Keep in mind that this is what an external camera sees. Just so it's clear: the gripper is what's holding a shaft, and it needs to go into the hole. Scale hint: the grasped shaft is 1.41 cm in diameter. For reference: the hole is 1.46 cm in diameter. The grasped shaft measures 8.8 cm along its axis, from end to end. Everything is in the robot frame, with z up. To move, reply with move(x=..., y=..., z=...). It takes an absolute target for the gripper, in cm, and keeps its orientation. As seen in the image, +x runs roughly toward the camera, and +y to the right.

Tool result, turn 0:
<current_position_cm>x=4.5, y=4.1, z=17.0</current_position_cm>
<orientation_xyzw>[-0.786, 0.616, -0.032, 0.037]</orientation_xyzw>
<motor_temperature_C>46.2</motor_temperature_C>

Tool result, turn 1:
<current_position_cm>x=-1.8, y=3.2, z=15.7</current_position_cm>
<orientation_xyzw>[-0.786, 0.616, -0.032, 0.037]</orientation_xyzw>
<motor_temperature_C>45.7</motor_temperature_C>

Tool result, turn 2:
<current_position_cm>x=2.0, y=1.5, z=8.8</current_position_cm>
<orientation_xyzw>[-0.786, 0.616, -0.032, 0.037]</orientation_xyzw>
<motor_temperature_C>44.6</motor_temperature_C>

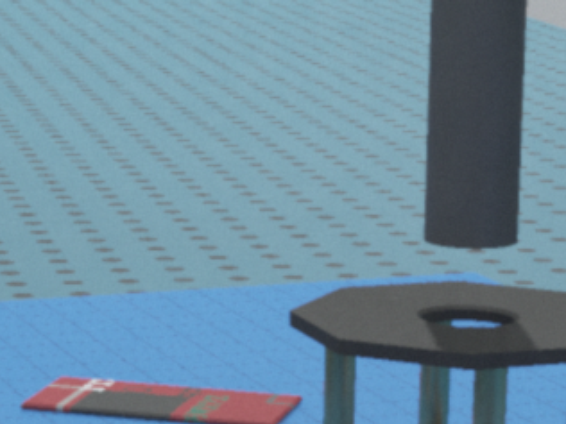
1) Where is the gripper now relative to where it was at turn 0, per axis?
x=-2.5, y=-2.6, z=-8.2
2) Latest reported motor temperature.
44.6 C
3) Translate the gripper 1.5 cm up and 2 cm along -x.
move(x=0.0, y=1.5, z=10.3)
